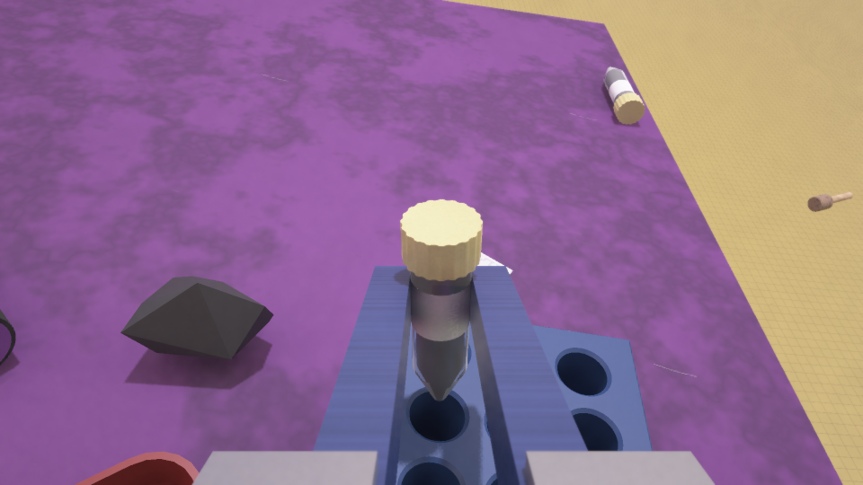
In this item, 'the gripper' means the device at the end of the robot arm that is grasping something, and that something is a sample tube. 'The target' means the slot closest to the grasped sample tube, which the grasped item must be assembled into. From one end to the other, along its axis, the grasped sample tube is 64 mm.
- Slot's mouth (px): (437, 413)
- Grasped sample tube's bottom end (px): (439, 395)
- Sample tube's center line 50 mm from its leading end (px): (441, 266)
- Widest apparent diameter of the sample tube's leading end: 13 px
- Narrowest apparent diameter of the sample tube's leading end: 10 px
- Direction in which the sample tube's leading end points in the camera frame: [0.00, 0.80, 0.59]
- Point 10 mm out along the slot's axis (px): (443, 394)
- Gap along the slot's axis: 3.8 mm
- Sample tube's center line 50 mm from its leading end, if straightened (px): (471, 283)
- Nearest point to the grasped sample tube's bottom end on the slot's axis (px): (439, 406)
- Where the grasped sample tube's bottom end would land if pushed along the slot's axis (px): (437, 402)

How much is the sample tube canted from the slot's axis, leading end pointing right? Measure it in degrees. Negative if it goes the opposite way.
10

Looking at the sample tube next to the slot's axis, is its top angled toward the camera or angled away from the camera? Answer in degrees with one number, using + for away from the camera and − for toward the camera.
4

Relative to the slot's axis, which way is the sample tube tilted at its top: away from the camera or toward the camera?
Away

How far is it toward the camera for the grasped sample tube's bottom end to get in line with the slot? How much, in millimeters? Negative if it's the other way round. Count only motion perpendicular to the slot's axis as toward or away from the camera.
3.5

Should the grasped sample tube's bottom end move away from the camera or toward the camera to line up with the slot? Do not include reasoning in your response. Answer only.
Toward

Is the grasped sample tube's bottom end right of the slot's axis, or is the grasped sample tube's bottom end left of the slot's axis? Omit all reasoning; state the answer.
Left

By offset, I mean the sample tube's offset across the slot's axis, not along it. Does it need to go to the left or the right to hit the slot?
right
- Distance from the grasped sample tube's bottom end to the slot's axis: 3.7 mm
